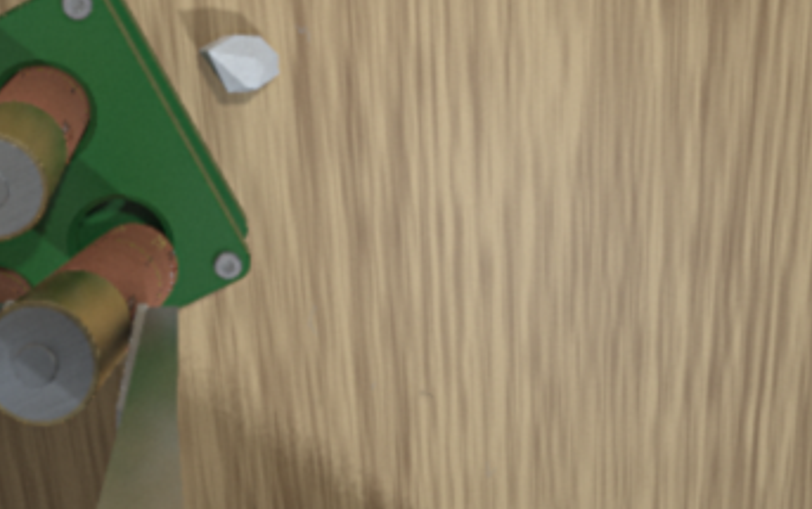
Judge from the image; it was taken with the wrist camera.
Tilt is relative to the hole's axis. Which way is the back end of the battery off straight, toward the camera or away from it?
Toward the camera, by 10°.
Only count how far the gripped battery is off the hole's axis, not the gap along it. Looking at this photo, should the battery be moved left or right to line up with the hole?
It should be moved left.
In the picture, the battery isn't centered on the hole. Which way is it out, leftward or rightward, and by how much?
Rightward, 4.6 mm
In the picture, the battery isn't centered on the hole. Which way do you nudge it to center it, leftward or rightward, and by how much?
Leftward, 4.6 mm
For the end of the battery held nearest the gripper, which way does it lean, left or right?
left
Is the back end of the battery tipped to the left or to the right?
left
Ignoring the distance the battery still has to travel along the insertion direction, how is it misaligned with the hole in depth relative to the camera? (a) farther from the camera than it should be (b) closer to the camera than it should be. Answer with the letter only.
a
